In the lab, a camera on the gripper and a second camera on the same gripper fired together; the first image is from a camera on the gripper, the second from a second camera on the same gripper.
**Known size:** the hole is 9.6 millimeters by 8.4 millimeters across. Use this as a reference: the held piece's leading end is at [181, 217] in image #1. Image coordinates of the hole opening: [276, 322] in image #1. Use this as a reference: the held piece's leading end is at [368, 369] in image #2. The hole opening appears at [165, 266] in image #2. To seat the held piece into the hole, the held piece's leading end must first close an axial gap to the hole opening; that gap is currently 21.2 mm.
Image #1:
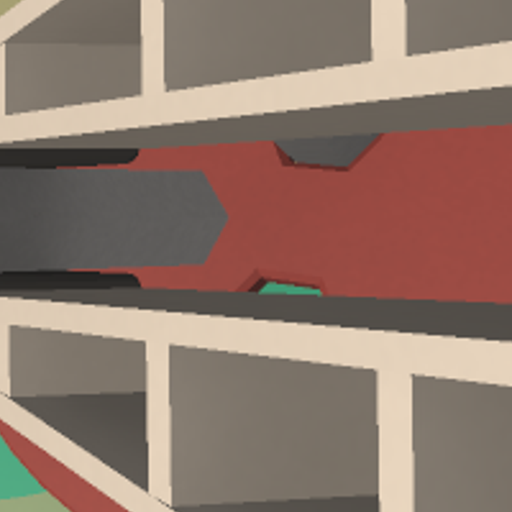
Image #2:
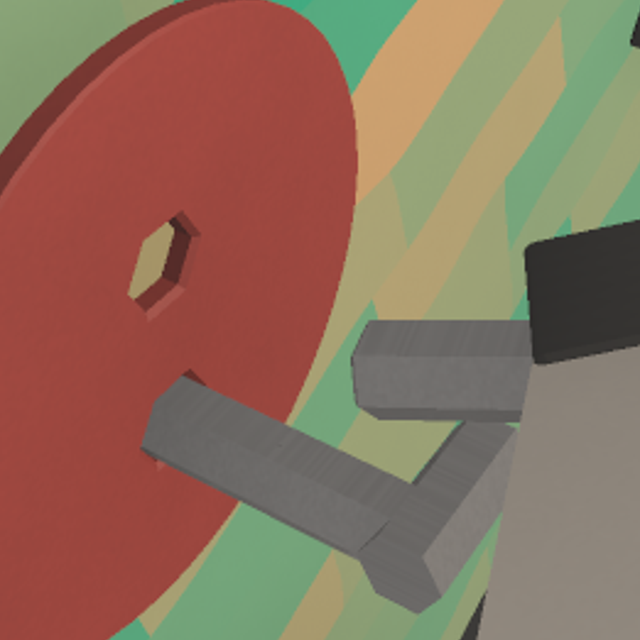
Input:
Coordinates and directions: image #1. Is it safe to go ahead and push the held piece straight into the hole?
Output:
No. Tilt the held piece's tail end 18 degrees right and 11 degrees up in the image, pivoting on its tip. Twist it 6 degrees clockwise, as seen from its tail end. Shift the held piece 4.3 mm down in the image. Then guide it straight in.
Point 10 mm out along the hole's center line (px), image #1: [239, 296]
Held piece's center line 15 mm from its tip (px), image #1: [65, 219]
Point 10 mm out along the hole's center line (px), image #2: [253, 304]
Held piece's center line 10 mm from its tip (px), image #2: [472, 370]
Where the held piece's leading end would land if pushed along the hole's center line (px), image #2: [179, 286]
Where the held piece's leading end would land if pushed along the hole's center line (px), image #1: [263, 279]
